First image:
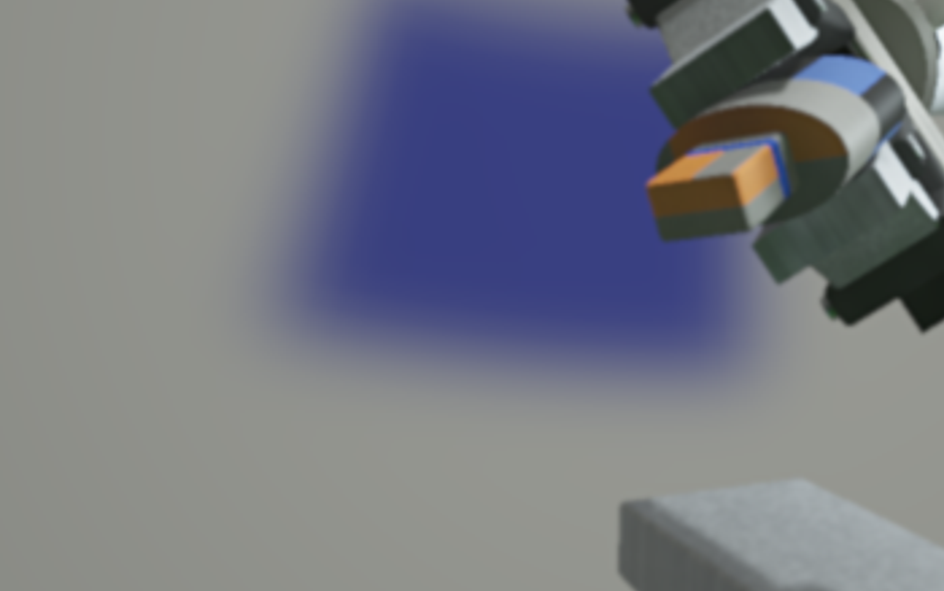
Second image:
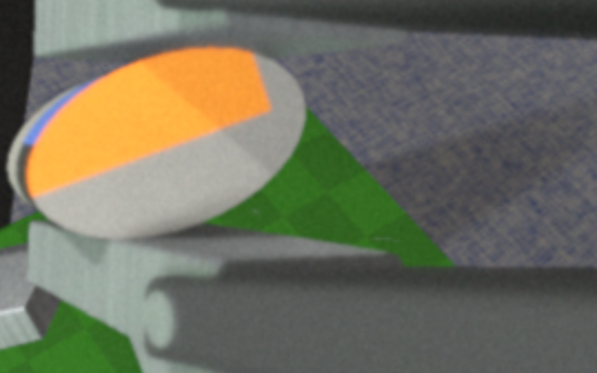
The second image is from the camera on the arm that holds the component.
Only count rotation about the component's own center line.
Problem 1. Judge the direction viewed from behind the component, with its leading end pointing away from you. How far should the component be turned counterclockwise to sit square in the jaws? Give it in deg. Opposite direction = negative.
-21
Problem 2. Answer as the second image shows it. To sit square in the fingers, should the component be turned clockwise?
yes
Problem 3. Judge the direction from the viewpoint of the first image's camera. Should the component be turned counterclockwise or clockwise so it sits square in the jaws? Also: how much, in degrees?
counterclockwise, 21°
